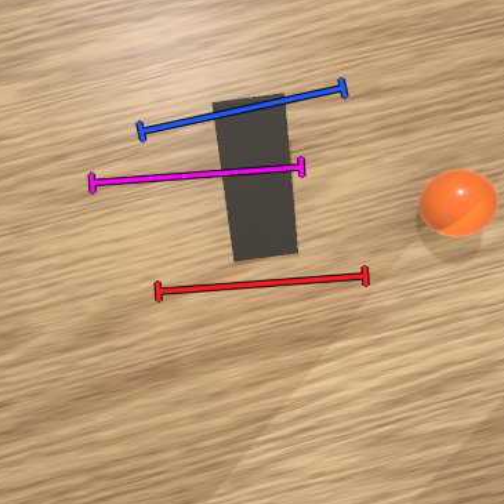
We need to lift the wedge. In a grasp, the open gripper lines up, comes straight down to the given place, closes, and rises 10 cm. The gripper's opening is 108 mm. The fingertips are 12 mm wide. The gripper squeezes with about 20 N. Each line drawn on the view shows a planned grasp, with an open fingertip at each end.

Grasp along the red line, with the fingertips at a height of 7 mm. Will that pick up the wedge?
No
